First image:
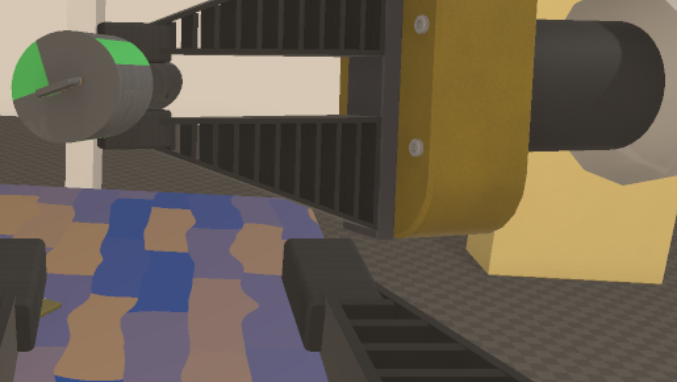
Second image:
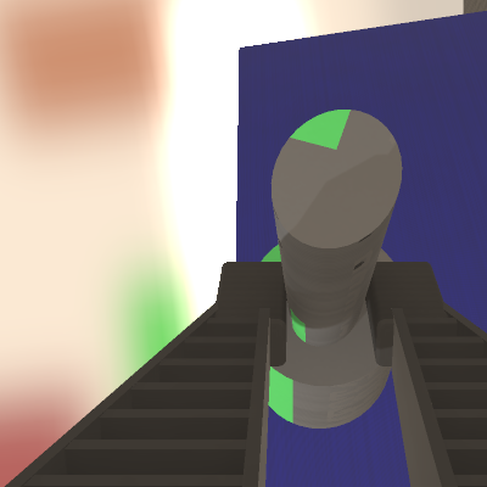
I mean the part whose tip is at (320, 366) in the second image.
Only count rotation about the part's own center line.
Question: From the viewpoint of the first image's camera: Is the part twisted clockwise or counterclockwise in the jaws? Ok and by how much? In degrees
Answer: counterclockwise, 18°

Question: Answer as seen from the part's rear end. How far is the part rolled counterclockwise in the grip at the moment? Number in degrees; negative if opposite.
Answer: -18

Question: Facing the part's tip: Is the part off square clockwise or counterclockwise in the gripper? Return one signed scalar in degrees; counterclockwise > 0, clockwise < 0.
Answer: +18

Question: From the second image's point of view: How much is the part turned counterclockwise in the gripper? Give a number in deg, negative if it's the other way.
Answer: -18
